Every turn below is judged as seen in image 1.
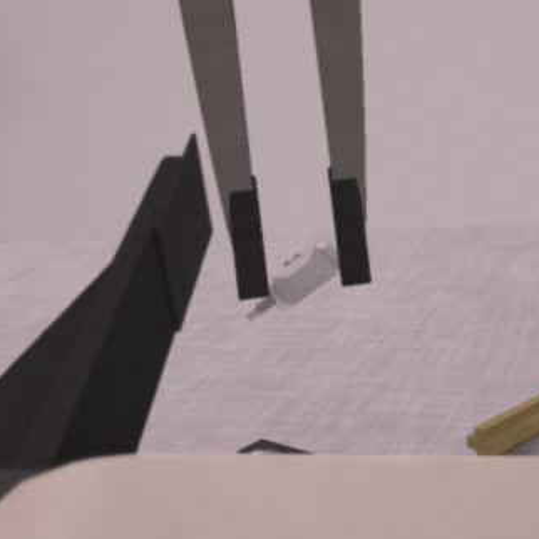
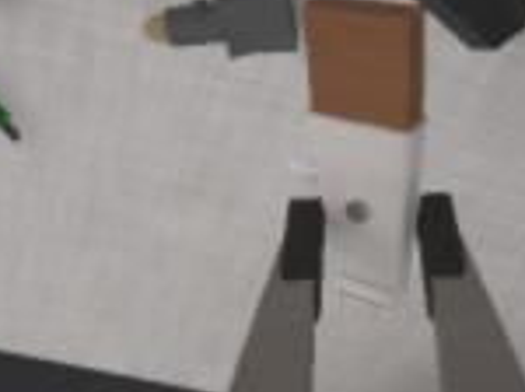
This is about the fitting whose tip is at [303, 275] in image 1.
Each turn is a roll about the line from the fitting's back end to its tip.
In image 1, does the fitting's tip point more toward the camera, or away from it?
Toward
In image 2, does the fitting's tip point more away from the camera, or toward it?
Away
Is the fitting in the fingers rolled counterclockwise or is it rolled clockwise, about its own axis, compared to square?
Counterclockwise
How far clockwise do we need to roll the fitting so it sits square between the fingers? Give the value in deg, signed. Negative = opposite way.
30
